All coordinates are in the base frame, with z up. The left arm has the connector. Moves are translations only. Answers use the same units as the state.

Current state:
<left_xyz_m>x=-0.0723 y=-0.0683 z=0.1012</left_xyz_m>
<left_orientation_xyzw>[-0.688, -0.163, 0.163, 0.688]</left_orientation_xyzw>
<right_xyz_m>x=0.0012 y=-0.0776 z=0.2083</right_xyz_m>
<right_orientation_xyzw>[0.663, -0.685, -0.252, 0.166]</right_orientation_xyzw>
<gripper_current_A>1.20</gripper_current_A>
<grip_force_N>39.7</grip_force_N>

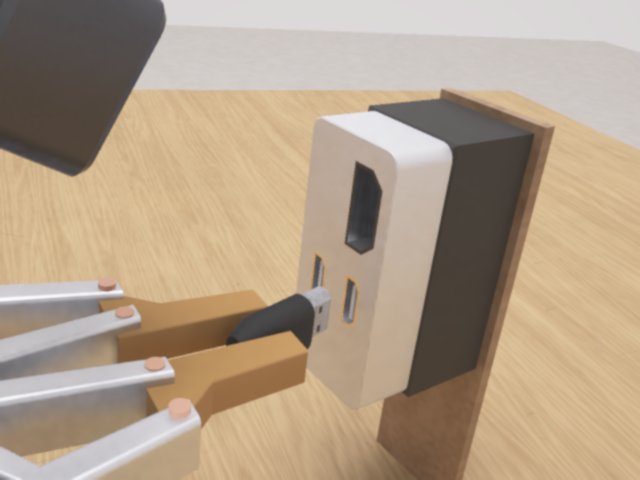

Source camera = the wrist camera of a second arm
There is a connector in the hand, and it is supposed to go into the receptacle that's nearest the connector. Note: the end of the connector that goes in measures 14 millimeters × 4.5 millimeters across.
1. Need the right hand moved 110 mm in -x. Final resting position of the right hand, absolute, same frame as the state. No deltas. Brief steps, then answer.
Now at x=0.0012 y=-0.0776 z=0.2083
Move by x=-0.1100 y=0.0000 z=0.0000
x: 0.0012 - 0.1100 = -0.1088
y: -0.0776 + 0.0000 = -0.0776
z: 0.2083 + 0.0000 = 0.2083
Answer: x=-0.1088 y=-0.0776 z=0.2083
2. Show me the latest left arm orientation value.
[-0.688, -0.163, 0.163, 0.688]
